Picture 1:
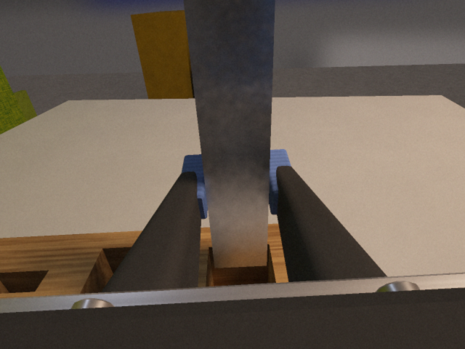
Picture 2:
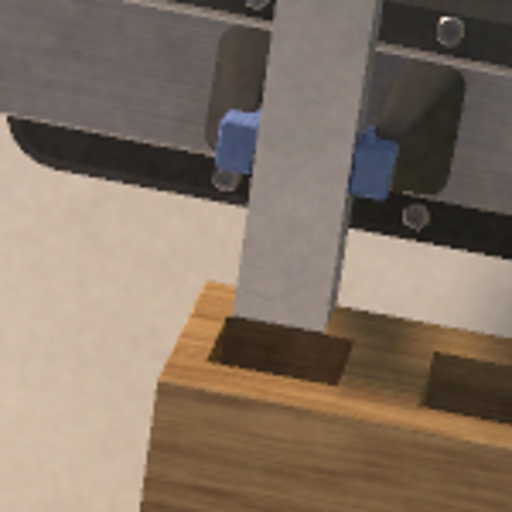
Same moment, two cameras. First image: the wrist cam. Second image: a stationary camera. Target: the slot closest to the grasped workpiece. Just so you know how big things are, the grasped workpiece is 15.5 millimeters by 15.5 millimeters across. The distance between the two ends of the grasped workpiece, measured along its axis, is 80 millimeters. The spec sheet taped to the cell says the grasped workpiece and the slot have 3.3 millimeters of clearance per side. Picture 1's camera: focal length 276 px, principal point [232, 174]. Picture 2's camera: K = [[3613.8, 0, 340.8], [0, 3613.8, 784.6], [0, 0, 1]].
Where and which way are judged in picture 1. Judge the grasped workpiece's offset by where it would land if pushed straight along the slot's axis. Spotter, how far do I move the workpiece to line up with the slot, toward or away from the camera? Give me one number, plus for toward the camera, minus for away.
+2.2 mm

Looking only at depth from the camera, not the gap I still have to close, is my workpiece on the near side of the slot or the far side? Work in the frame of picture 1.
It's on the far side.
